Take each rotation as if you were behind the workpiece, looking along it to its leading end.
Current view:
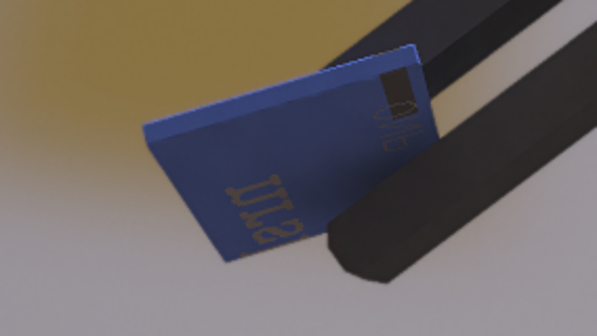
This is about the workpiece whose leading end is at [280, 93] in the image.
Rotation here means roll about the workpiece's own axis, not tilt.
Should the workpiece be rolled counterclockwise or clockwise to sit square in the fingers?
clockwise
